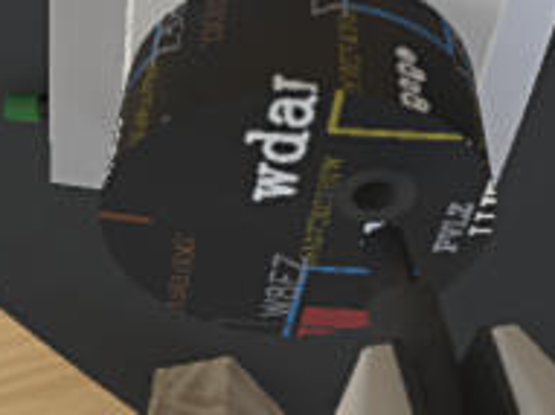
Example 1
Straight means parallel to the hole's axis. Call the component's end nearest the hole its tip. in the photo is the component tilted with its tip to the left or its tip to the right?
left
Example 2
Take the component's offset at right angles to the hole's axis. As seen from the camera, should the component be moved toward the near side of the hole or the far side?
near
